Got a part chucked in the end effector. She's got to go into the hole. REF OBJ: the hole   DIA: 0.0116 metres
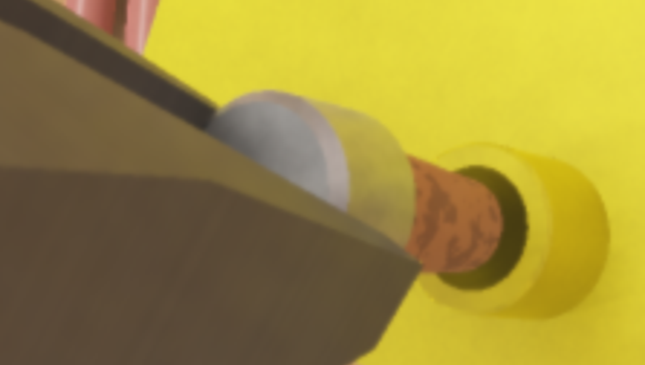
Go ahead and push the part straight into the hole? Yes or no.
Yes. It's lined up and straight, so push it straight in.
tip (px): x=461, y=225
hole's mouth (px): x=473, y=228
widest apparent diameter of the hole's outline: 126 px
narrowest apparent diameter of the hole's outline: 108 px
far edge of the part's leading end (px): x=422, y=218
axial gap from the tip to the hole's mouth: 1.8 mm
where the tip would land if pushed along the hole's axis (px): x=471, y=226
